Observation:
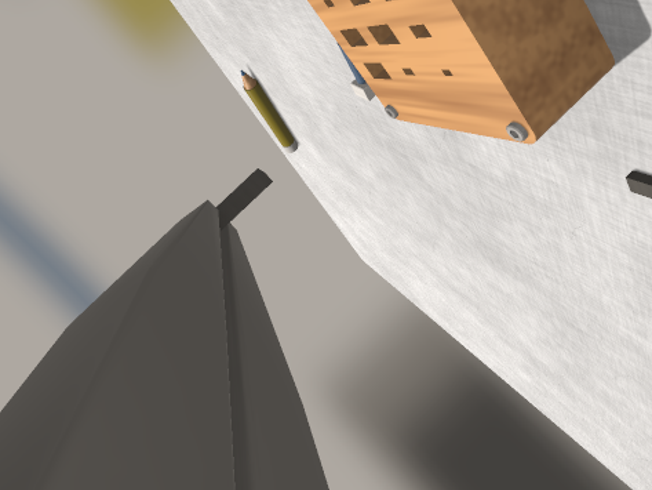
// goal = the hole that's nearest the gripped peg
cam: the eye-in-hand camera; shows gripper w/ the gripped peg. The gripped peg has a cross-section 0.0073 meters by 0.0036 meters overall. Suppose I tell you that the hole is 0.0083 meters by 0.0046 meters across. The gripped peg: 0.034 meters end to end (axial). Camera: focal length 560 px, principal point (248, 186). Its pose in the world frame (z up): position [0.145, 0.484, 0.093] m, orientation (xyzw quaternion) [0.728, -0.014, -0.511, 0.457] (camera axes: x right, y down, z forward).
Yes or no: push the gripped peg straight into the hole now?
Yes. It's lined up and straight, so guide it straight in.

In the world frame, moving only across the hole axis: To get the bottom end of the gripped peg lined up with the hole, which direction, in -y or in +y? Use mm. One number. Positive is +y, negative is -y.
0

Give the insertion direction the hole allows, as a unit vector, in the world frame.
[0.00, 0.00, -1.00]

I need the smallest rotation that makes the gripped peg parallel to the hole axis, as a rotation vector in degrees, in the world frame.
[0, 0, 0]

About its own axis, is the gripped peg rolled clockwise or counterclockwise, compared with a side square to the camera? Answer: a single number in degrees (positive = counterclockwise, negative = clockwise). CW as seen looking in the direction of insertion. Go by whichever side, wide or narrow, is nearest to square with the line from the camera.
-20
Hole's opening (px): (420, 31)
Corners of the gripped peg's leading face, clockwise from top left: (257, 168), (265, 172), (273, 181), (265, 176)
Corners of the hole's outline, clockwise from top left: (408, 26), (423, 24), (432, 37), (416, 38)
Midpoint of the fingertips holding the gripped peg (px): (208, 222)
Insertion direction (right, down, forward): [0.73, -0.68, 0.06]
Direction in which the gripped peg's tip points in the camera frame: [0.73, -0.68, 0.06]
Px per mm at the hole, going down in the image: 3.4
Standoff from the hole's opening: 62 mm
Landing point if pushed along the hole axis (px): (419, 31)
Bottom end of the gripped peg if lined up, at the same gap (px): (265, 175)
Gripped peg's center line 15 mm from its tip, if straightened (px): (226, 210)
